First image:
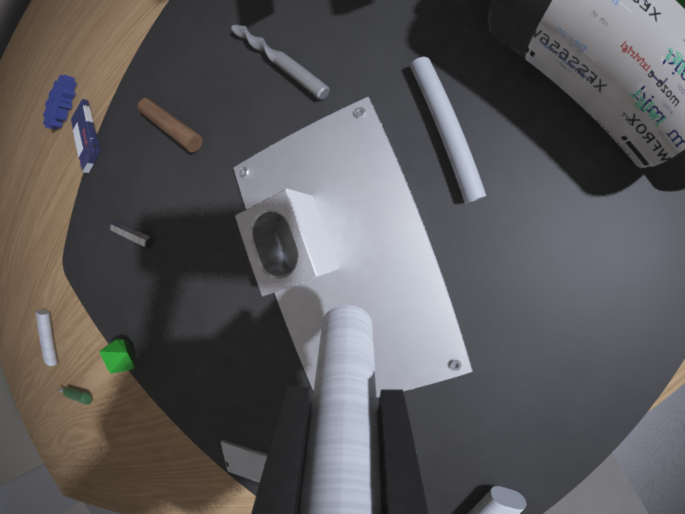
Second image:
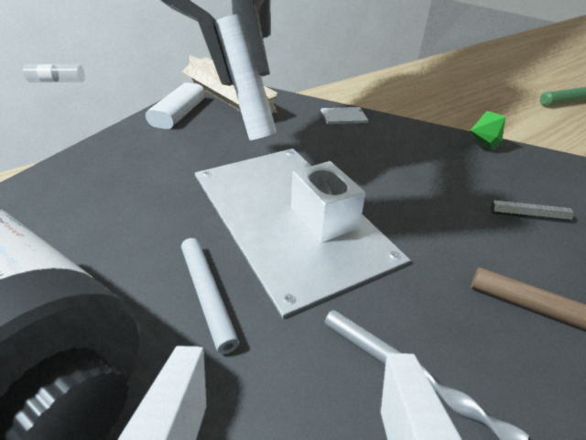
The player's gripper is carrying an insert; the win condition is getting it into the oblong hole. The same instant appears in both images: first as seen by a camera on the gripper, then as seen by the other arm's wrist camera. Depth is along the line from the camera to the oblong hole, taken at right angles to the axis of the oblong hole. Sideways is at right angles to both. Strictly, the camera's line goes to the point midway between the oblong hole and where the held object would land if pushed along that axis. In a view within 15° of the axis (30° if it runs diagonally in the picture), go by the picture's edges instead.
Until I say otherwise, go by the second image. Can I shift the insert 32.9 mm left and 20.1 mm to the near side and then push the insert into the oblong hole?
Not yet. That move goes the wrong way. Swing the insert's tail end 17.2° right and 22.5° to the near side, pivoting on its tip. Roll it 26.2° counterclockwise, as seen from its tail end. Move the insert 32.9 mm right and 20.1 mm to the near side. Then push it straight in.
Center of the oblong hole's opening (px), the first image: (272,243)
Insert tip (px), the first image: (346,335)
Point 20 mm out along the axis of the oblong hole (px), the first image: (238,246)
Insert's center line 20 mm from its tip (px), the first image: (344,393)
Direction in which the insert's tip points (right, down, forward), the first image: [0.03, -0.47, 0.88]
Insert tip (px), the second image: (263,135)
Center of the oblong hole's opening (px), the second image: (327,180)
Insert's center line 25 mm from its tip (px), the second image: (248,85)
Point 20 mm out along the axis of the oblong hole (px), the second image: (331,144)
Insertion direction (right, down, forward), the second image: [-0.03, 0.78, 0.63]
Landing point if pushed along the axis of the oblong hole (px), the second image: (263,156)
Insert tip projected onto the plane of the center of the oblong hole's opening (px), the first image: (357,324)
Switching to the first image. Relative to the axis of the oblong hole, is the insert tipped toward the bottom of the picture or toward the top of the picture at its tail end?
Down
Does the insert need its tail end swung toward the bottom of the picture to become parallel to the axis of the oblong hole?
No
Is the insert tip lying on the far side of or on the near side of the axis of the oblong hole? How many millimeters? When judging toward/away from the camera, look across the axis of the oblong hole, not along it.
18.1 mm to the near side
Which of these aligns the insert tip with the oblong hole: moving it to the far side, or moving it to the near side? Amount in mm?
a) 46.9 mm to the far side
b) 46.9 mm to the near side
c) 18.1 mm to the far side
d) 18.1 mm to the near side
c
